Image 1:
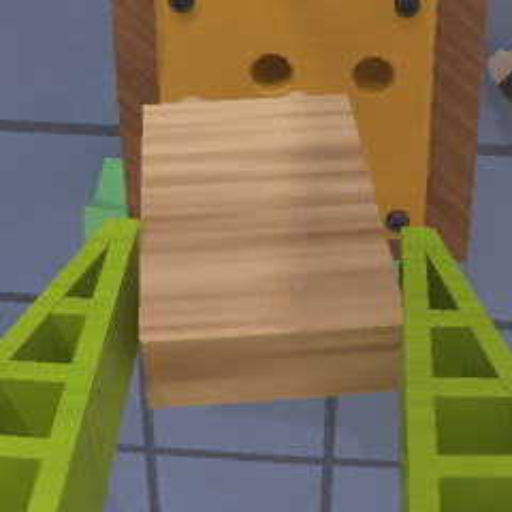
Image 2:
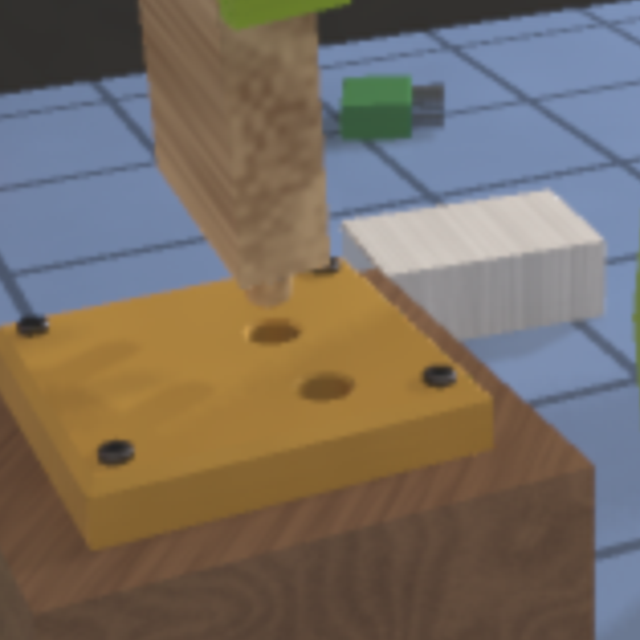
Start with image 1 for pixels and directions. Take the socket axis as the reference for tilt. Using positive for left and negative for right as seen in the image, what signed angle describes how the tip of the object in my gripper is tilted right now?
10°
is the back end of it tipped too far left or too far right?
right
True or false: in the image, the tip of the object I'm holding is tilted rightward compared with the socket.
False
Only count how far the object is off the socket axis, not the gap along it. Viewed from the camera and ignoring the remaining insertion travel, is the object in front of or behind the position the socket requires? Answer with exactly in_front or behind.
behind
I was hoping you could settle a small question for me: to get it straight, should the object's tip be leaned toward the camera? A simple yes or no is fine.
No
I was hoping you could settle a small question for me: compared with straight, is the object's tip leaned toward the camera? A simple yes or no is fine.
Yes
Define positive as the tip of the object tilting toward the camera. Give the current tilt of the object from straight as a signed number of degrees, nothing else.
3
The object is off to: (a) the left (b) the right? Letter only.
a
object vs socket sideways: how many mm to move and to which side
13.3 mm, right
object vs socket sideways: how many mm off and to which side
13.3 mm, left
